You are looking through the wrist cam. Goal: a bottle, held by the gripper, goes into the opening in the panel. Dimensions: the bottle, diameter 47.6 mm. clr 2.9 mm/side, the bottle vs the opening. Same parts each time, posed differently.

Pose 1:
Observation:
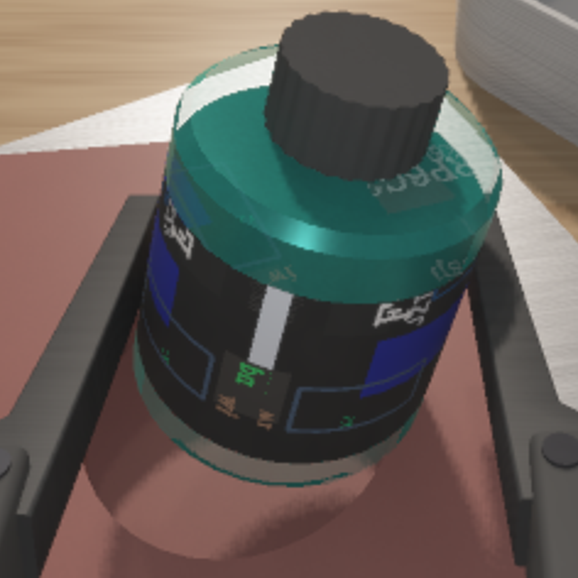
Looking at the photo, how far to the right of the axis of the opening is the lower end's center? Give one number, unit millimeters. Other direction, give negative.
6.7

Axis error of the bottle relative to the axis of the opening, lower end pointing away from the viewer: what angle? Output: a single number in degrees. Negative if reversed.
-6
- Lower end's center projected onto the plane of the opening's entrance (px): (284, 393)

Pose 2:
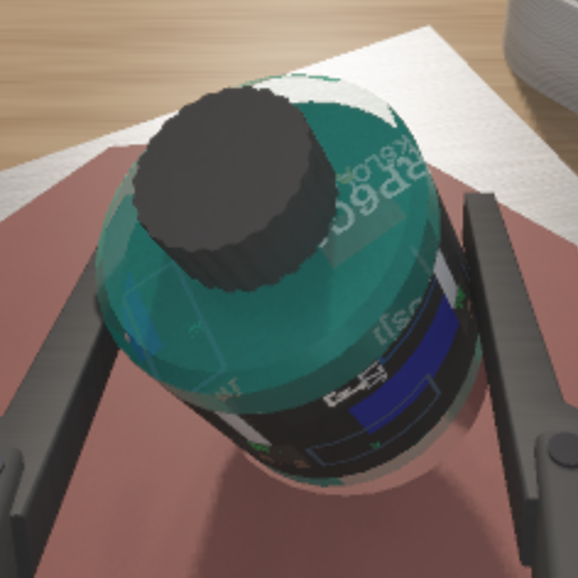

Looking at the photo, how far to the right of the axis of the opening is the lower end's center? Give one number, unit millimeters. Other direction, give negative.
0.0

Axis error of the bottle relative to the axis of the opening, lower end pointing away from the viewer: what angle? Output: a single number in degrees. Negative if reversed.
12
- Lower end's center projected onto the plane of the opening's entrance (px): (351, 397)

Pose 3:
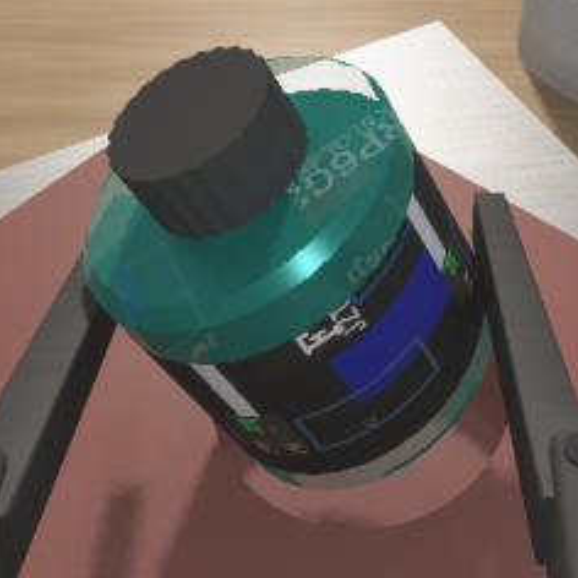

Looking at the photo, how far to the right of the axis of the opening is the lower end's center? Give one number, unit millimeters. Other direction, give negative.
0.0

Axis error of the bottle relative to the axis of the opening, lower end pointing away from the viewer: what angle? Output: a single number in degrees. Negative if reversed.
1
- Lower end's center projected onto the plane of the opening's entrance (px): (363, 387)

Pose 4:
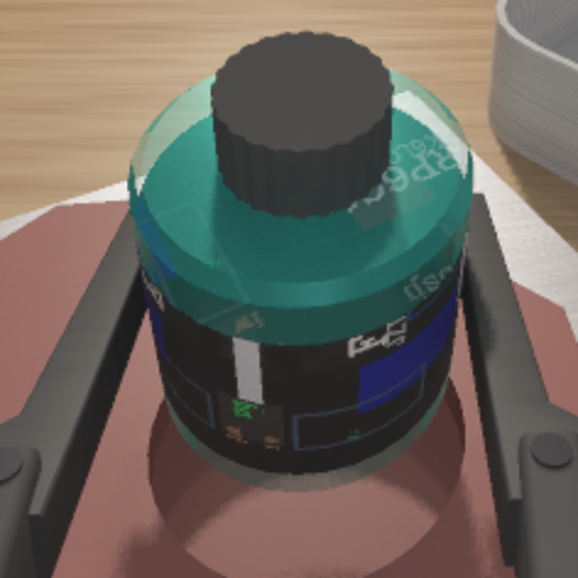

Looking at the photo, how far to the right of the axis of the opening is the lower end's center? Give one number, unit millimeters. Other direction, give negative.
0.2

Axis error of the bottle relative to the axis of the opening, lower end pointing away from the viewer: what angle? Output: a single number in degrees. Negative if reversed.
7
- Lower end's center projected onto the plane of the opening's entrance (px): (310, 405)

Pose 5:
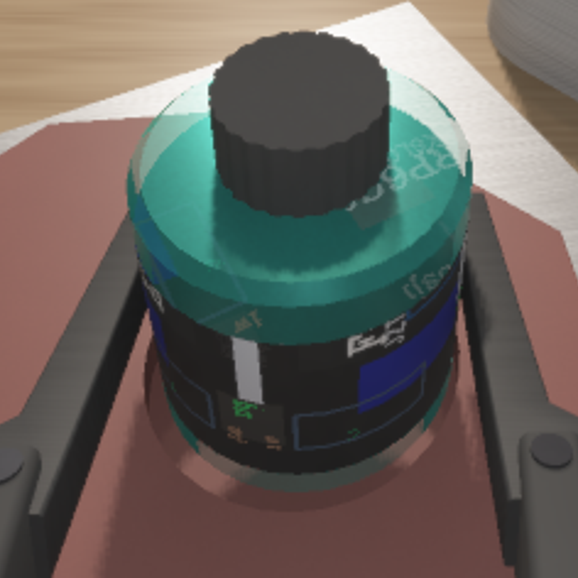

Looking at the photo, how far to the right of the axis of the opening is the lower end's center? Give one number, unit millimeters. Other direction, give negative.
1.0

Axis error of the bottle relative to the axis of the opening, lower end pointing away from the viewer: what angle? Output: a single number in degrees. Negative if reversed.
0
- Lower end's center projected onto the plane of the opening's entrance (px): (311, 362)

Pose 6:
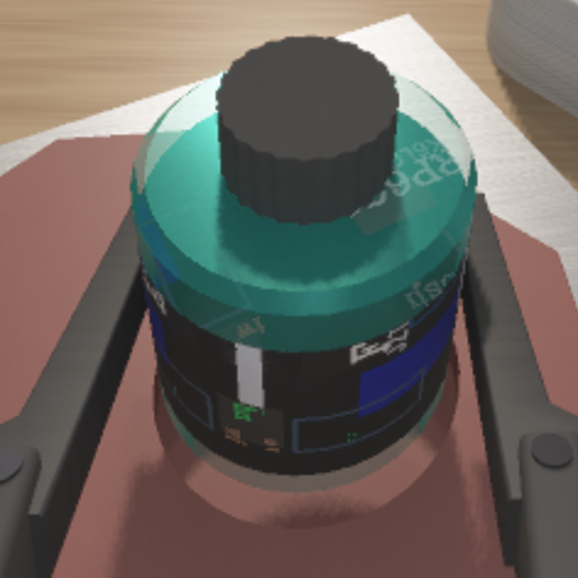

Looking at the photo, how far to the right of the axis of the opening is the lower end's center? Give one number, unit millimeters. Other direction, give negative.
-0.4

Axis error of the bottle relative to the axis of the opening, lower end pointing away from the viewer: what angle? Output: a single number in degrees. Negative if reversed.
1
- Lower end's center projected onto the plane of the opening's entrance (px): (307, 383)

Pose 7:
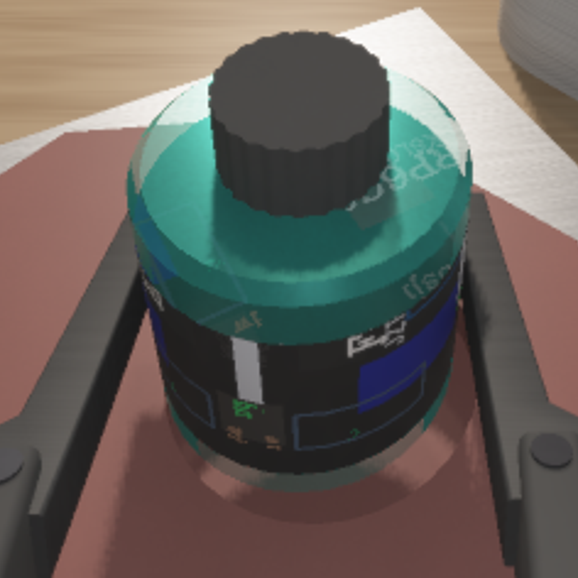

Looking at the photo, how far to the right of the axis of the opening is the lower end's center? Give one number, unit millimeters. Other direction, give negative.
-2.3

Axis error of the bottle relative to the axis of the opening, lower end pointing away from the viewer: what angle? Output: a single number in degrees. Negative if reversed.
0
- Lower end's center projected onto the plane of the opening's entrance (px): (311, 367)
